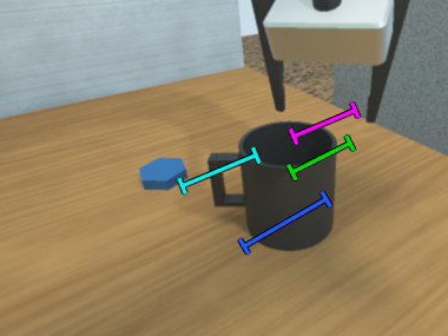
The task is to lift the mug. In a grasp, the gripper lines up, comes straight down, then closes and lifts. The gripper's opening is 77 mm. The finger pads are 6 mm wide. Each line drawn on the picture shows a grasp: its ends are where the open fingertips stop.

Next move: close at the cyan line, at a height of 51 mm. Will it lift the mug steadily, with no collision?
No.
